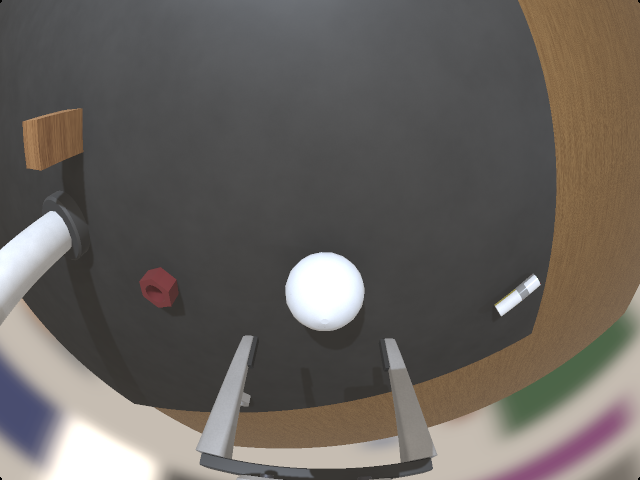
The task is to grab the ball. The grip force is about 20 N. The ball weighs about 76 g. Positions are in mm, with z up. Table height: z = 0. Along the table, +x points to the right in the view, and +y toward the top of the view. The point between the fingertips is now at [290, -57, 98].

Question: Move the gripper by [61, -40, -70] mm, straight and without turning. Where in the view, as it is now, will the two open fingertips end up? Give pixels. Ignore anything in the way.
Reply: [354, 301] and [425, 299]

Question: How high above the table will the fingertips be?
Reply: 28 mm

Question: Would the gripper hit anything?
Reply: Yes
